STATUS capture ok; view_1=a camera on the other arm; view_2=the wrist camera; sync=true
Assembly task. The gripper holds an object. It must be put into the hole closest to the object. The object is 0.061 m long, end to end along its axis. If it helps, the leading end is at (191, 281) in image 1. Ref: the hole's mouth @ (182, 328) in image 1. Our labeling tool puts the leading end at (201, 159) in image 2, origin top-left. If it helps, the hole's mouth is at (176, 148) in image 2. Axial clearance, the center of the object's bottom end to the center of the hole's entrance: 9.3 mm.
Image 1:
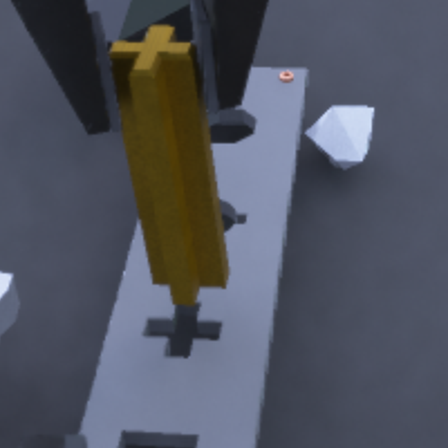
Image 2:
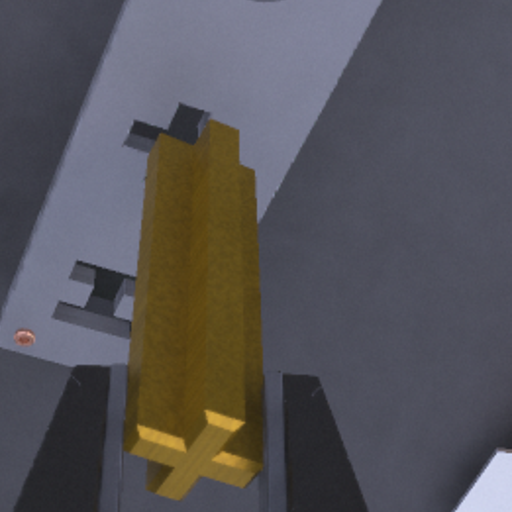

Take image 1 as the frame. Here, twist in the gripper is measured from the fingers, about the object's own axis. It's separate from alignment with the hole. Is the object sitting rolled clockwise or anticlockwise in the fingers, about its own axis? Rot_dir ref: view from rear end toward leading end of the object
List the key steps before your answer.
Across its leading end, its midline runs from (160, 280) to (224, 283)
Square in the fingers, that would run from (159, 288) to (224, 274)
So it's rolled about 22° clockwise
So: clockwise
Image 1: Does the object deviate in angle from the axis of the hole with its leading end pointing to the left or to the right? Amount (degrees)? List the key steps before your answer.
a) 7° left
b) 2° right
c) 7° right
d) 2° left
Leading end at (191, 281)
50 mm back along its center line: (159, 95)
If it were straight, that would be at (170, 95)
The difference has a component of 10.6 px to the left
At about 5.22 px/mm, that's 10.6 / 5.22 = 2.0 mm
Its rear end leans asin(2.0 / 50) = 2° that way, so its leading end points to the right
So: b
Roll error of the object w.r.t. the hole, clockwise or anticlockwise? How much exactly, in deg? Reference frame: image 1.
clockwise, 3°
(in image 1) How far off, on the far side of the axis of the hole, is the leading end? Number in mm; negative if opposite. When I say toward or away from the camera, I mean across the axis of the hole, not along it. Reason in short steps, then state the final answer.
Image 1: leading end at (191, 281), hole at (182, 328)
Image 2: leading end at (201, 159), hole at (176, 148)
Let g be the gap along the axis, d the offset away from image 1's camera, and s the offset to the right in image 1
s ≈ 3.3 mm
In image 1 it looks 9.9 mm out along the axis: 0.69 g + 0.72 d - 0.01 s = 9.9
In image 2 it looks 1.8 mm out along the axis: 0.58 g - 0.81 d + 0.12 s = 1.8
Solving: g = 9.3 mm, d = 4.9 mm
So: 4.9
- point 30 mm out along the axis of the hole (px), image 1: (169, 227)
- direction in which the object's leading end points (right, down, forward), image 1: [0.09, 0.73, 0.68]
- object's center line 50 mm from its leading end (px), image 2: (195, 394)
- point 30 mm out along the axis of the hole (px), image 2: (178, 267)
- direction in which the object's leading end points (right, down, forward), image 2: [0.06, -0.61, 0.79]
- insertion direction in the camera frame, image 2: [0.02, -0.62, 0.78]
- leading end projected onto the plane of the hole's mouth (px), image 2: (200, 127)
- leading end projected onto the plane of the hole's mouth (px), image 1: (195, 311)
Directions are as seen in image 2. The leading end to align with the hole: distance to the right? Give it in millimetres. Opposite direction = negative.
-4.0
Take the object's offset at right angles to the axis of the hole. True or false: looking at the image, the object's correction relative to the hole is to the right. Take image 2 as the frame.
False
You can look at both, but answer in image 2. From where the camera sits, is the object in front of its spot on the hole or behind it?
in front
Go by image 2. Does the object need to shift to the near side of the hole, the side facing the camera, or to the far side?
far
